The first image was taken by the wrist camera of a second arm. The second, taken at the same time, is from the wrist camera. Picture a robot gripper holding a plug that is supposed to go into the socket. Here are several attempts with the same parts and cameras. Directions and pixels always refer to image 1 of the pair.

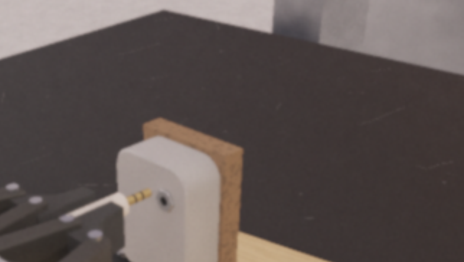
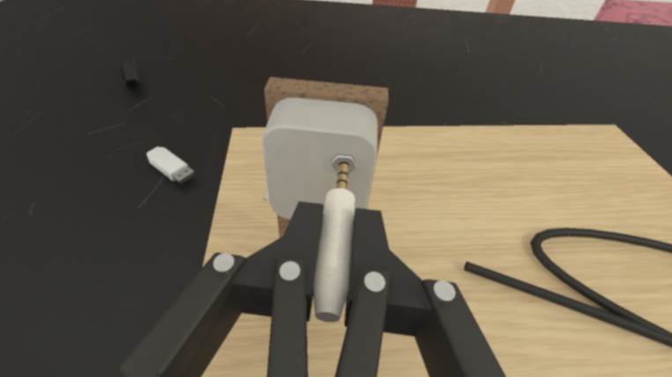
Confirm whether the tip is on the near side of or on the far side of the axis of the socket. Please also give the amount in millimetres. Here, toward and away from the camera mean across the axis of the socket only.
Near side, 3.7 mm

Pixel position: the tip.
[149, 192]

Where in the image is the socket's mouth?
[163, 201]

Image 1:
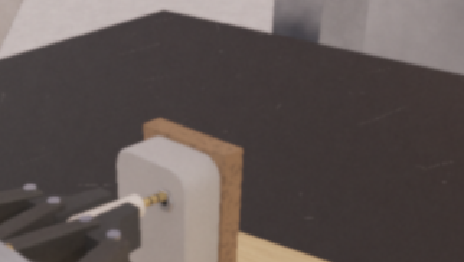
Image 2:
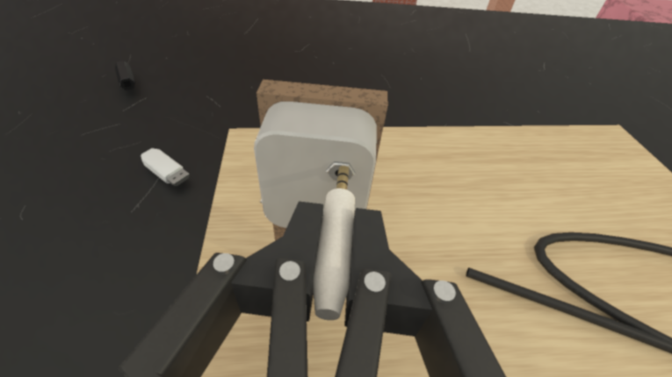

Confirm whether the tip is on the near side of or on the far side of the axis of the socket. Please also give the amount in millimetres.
Near side, 2.5 mm

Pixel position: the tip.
[164, 195]

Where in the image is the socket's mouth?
[163, 201]

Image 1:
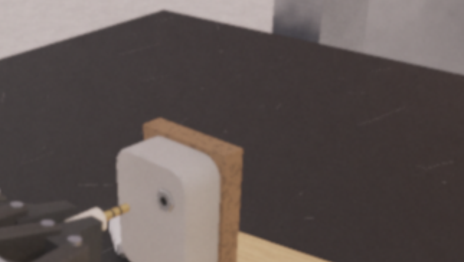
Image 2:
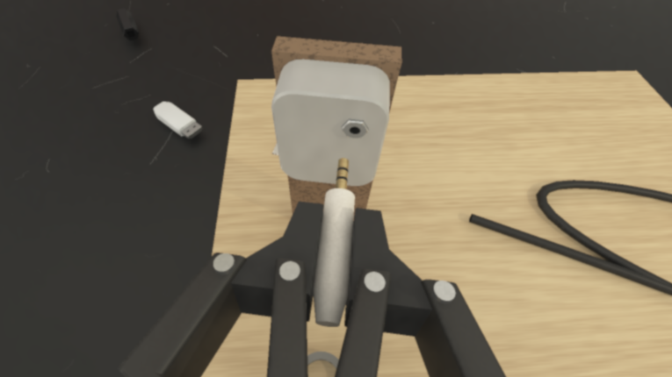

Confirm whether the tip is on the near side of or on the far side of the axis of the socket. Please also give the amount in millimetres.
Far side, 0.9 mm

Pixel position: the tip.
[128, 206]

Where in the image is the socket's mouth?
[163, 201]

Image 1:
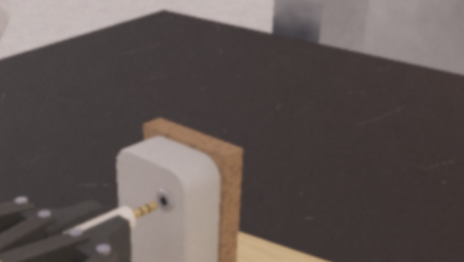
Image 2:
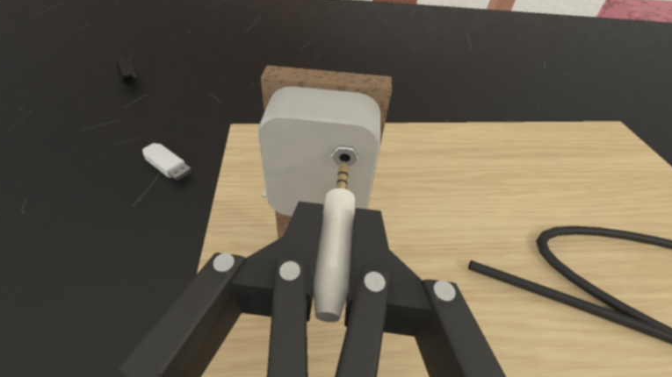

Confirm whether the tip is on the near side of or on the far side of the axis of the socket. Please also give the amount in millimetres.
0.0 mm

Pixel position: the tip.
[155, 204]

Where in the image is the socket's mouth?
[163, 201]

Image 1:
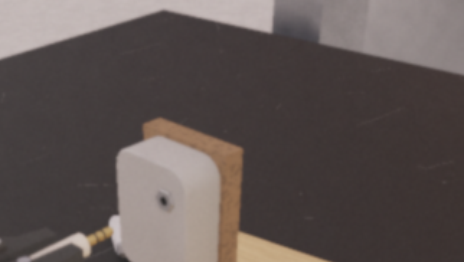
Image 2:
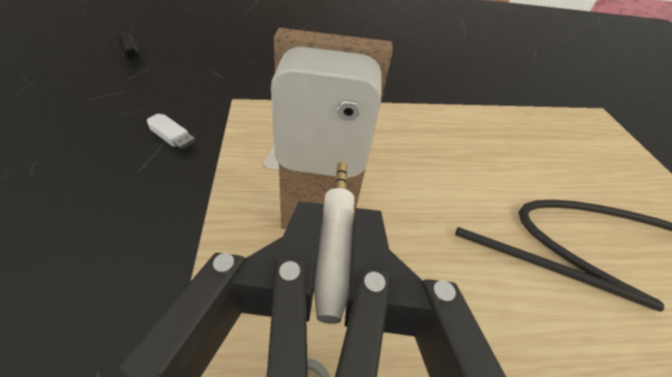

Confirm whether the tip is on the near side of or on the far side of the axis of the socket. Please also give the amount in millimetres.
Far side, 1.3 mm

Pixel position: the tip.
[111, 230]

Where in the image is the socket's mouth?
[163, 201]

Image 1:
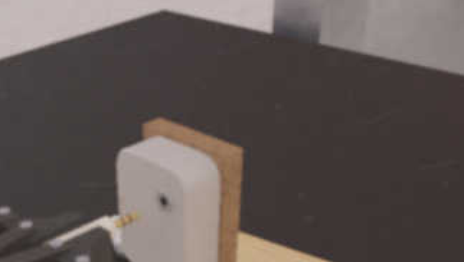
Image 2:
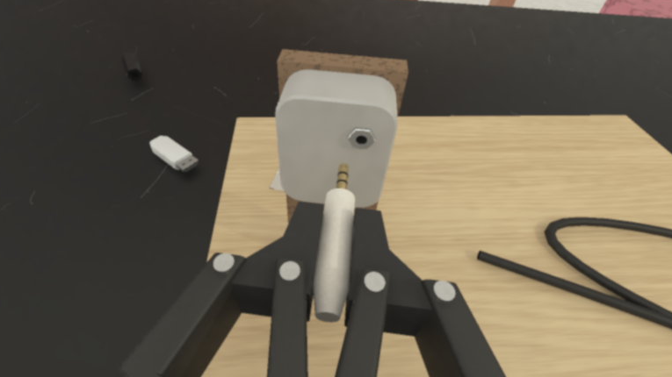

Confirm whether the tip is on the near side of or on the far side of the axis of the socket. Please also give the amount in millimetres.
Far side, 6.7 mm

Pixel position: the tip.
[137, 215]

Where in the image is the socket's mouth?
[163, 201]
